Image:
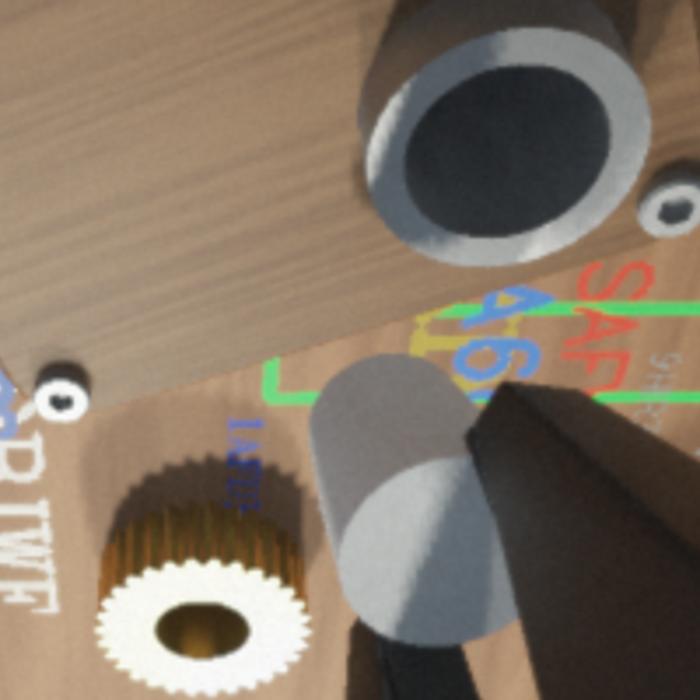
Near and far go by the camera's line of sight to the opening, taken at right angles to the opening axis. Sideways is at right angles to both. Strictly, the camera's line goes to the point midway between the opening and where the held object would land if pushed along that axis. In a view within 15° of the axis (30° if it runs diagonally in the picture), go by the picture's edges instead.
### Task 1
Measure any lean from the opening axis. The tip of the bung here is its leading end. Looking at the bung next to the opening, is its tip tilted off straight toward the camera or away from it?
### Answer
Its tip is tilted off away from the camera.
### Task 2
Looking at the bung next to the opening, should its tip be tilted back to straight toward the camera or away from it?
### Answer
Its tip should be tilted back toward the camera.
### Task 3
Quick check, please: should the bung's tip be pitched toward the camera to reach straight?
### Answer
Yes
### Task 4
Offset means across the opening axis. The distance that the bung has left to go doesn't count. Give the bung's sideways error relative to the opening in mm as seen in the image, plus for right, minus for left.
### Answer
-15.2 mm
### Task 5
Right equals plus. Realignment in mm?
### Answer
15.2 mm
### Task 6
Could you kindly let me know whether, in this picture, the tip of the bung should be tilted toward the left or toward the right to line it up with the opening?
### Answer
The tip should be tilted toward the right.
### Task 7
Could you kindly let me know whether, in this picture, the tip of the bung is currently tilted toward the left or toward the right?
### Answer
The tip is tilted toward the left.
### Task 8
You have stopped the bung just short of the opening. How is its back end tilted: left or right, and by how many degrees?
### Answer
Right, 9°
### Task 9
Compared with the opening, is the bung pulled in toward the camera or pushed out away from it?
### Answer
Pushed out
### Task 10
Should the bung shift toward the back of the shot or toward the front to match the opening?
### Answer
Toward the front
